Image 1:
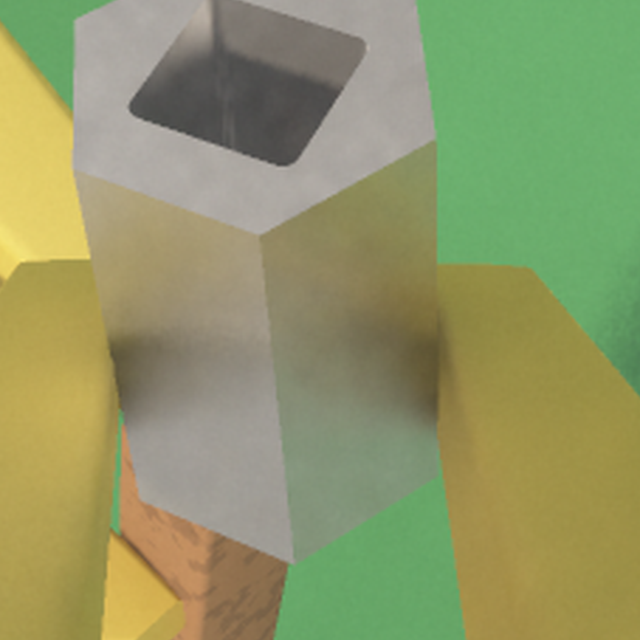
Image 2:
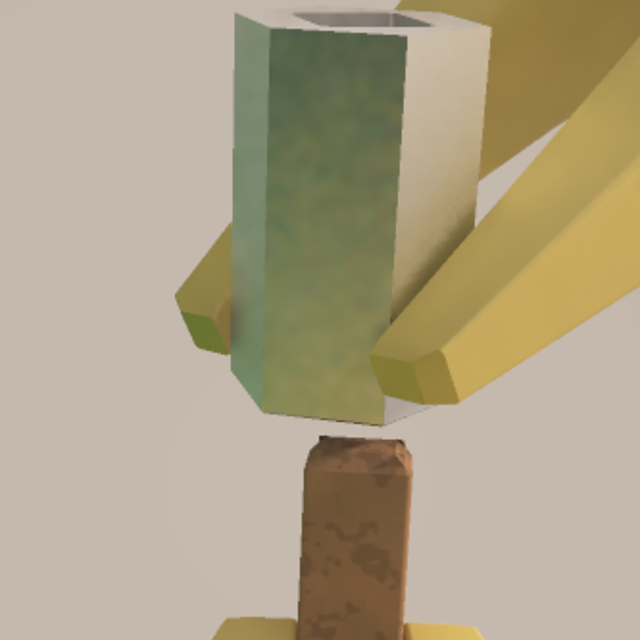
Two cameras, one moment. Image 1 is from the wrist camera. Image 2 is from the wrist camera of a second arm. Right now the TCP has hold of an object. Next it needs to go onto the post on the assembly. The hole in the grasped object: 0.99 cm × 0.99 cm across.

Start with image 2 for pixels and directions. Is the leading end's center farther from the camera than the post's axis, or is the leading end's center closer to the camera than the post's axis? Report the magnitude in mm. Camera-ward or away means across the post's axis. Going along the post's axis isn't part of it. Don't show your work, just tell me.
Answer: Farther, 4 mm

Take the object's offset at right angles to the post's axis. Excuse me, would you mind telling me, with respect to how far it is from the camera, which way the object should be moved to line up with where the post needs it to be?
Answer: Nearer the camera

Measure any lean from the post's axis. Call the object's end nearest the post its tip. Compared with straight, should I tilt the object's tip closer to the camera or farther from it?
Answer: Closer to the camera.

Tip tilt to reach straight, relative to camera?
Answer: 11° toward the camera.

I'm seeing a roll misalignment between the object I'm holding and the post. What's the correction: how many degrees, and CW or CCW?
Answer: 22° CW

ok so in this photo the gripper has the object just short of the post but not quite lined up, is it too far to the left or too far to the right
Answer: too far to the left

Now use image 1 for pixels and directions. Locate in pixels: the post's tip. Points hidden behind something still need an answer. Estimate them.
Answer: (218, 425)

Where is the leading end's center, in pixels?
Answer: (284, 418)

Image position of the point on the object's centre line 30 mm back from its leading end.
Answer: (251, 102)

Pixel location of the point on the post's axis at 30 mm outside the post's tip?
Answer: (245, 184)

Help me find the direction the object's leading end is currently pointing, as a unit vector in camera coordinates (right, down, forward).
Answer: [0.06, 0.69, 0.72]

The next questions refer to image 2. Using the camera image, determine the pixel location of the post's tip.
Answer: (360, 444)

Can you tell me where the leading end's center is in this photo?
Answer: (343, 385)

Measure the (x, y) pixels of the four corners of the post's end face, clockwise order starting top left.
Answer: (319, 434), (404, 438), (404, 456), (314, 451)

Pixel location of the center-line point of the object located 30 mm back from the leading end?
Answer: (359, 44)

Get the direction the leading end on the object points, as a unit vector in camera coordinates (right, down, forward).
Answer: [-0.03, 0.91, 0.41]

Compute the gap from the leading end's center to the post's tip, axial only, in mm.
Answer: 5 mm

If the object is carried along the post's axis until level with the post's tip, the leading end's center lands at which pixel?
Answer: (340, 435)

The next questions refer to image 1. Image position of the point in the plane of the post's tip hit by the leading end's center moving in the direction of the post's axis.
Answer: (279, 449)
